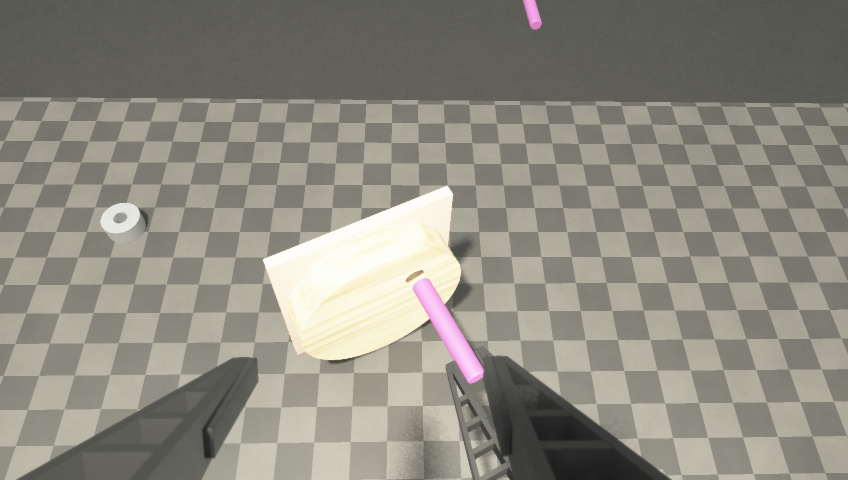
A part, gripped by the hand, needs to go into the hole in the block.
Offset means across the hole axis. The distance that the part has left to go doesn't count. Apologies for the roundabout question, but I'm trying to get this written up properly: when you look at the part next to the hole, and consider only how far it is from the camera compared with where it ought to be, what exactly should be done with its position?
Move it closer to the camera
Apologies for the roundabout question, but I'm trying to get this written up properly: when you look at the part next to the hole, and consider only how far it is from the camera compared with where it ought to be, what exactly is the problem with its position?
It's too far from the camera
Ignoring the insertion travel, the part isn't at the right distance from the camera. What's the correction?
Bring it closer to the camera.
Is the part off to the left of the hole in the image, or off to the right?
It's off to the right.
